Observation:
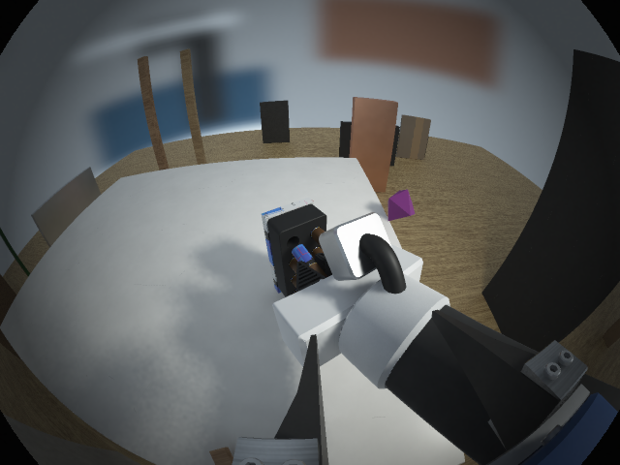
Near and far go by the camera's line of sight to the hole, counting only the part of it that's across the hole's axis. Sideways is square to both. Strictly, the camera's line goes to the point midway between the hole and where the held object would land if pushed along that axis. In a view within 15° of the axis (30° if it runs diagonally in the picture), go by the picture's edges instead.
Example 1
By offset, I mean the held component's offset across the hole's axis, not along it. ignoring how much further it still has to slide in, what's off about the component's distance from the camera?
it's too far

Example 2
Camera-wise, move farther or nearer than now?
Nearer

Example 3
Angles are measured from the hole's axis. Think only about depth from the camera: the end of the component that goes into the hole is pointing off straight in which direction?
Toward the camera

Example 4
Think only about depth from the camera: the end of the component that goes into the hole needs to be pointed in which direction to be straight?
Away from the camera
